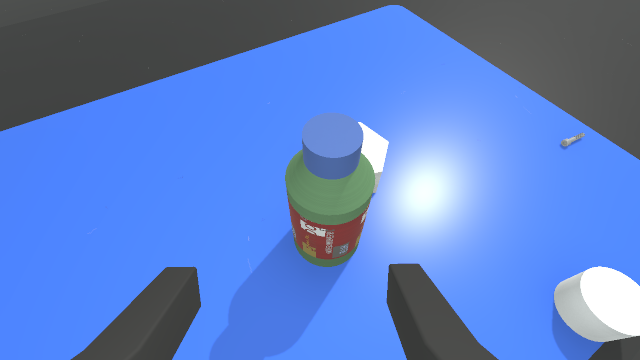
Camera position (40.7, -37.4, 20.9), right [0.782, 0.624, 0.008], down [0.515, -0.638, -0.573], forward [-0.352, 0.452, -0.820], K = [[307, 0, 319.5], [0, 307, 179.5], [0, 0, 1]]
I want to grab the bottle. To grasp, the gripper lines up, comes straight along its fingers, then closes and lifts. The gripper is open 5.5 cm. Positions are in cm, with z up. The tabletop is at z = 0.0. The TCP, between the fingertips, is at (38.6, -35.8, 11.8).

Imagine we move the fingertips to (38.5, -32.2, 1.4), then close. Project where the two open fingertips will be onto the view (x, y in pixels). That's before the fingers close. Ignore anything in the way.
(296, 289) and (384, 287)

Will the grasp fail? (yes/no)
yes

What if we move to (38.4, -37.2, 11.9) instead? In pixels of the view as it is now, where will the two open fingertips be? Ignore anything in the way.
(150, 325) and (354, 321)

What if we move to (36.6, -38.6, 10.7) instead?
(94, 331) and (277, 328)
